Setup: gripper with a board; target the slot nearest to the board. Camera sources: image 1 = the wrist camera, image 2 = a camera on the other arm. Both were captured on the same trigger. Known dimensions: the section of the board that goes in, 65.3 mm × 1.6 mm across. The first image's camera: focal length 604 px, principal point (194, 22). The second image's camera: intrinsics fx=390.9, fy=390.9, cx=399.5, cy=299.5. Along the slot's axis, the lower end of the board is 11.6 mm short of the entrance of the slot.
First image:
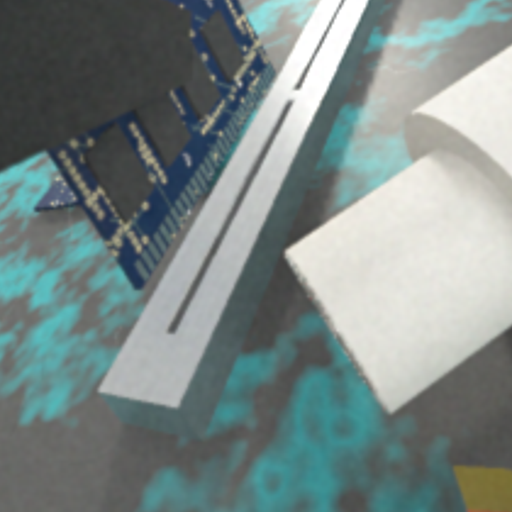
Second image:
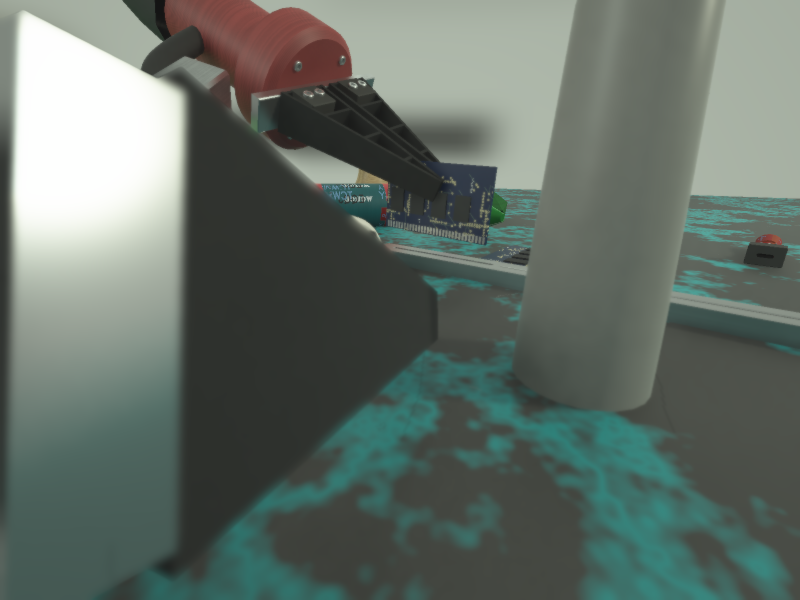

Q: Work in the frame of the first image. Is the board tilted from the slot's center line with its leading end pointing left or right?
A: left

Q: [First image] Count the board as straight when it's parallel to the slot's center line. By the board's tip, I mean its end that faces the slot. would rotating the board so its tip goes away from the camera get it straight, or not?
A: yes

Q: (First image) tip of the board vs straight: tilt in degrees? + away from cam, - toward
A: -3°

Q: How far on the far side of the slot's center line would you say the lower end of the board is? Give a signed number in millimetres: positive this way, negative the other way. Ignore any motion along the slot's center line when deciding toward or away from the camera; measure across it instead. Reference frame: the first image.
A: -4.3

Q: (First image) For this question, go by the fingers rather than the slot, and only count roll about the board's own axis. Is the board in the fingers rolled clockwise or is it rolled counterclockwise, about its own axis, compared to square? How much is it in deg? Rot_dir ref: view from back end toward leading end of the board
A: clockwise, 1°

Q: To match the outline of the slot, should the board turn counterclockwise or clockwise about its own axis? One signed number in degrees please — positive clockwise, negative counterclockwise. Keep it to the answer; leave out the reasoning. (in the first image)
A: +2

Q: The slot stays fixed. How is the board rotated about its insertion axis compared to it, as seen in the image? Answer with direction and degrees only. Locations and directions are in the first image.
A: counterclockwise 2 degrees
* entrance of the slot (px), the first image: (241, 193)
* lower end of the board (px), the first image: (220, 160)
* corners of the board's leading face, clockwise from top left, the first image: (269, 78), (275, 77), (146, 284), (138, 285)
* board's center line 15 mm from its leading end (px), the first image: (186, 97)
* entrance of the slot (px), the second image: (438, 255)
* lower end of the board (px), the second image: (432, 234)
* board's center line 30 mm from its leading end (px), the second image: (437, 179)
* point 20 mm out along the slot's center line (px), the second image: (440, 219)
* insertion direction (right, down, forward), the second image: [-0.02, 0.95, 0.32]
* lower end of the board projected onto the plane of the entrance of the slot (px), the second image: (431, 255)
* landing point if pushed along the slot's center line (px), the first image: (247, 203)
